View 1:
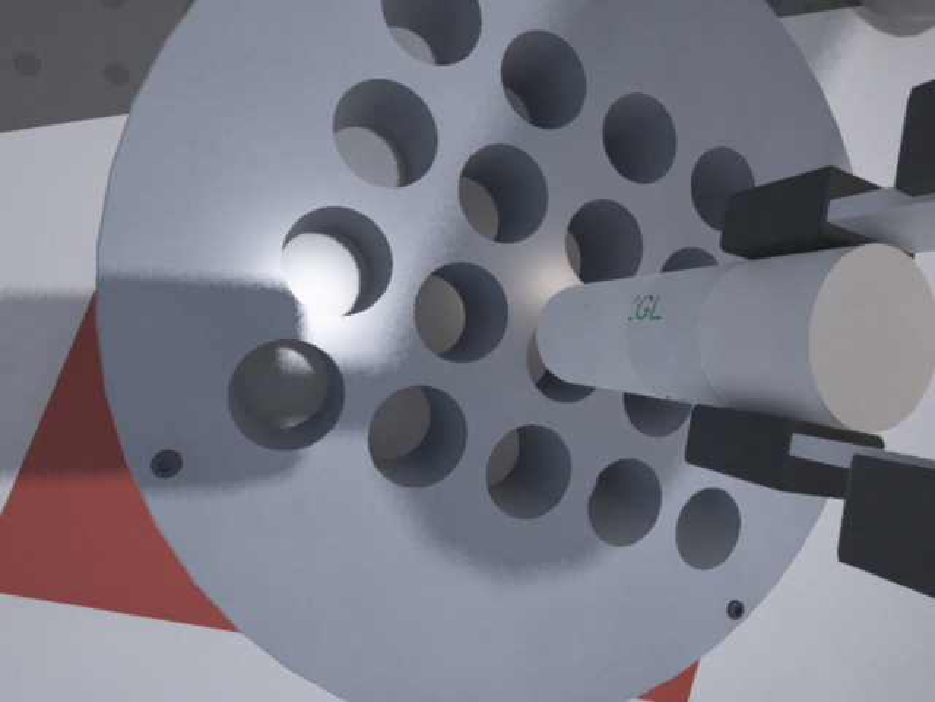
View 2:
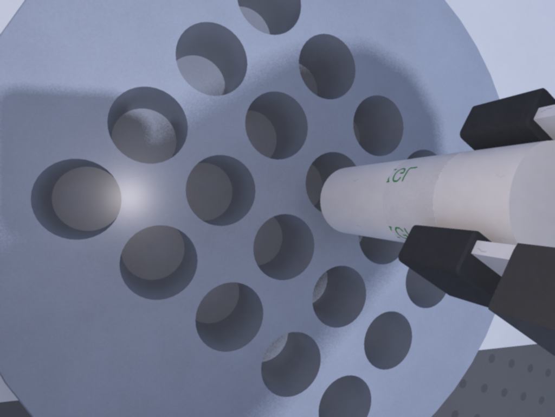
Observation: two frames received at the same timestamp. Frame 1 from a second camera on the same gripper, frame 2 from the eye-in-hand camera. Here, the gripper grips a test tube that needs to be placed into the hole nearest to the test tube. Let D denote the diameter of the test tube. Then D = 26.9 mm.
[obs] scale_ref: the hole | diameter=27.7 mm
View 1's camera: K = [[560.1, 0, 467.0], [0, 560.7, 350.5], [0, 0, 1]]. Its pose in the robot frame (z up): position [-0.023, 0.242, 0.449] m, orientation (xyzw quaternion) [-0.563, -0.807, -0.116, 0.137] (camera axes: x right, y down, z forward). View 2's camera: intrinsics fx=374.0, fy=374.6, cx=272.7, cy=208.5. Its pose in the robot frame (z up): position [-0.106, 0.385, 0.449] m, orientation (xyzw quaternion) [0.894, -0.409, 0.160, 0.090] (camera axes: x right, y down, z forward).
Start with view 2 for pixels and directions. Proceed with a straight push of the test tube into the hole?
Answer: Not yet. Shift the test tube 7.2 mm up in the image. Then slide it straight in.
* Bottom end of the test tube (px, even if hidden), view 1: (578, 334)
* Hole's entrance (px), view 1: (568, 356)
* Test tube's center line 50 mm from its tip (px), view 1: (717, 336)
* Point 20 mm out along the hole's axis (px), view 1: (608, 359)
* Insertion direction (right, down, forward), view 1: [-0.35, -0.03, 0.94]
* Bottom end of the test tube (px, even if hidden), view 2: (347, 200)
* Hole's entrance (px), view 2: (334, 183)
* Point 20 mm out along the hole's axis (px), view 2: (360, 182)
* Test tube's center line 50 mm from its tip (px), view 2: (443, 201)
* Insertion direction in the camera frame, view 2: [-0.36, -0.03, 0.93]
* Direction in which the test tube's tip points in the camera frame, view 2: [-0.36, -0.03, 0.93]
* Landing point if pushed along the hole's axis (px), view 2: (335, 200)
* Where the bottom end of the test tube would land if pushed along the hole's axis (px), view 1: (559, 334)

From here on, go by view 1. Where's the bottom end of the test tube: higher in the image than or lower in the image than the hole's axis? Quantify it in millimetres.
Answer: Higher, 6.4 mm

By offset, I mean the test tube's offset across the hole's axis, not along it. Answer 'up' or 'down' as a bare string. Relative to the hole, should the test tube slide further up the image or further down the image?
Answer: down
